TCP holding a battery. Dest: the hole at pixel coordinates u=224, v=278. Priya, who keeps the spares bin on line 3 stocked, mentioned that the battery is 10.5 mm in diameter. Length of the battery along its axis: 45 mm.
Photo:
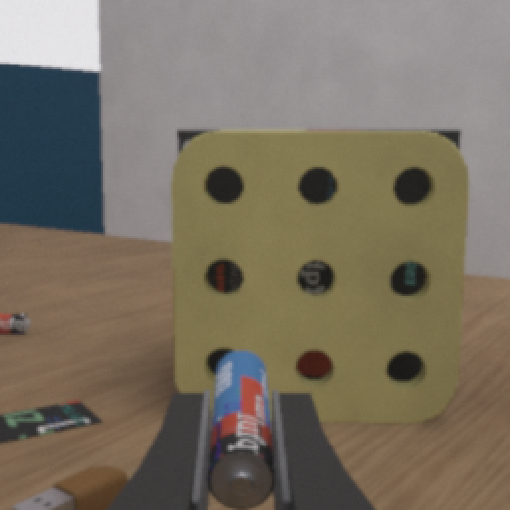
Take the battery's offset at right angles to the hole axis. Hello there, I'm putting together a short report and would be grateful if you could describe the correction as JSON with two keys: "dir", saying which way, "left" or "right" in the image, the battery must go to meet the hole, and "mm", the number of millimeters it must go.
{"dir": "left", "mm": 10.5}

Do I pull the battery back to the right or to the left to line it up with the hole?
left

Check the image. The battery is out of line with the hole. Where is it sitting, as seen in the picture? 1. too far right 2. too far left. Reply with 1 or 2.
1

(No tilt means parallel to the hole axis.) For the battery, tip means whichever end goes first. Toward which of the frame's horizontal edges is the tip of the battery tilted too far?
Toward the top edge

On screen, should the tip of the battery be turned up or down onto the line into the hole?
down

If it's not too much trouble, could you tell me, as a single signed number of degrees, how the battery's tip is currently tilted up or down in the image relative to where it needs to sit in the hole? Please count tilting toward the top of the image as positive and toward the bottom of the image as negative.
+4°

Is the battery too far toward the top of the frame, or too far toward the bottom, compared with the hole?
Too far toward the bottom

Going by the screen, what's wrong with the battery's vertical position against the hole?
It's low

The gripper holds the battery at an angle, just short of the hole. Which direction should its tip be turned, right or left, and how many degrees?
Right, 3 degrees
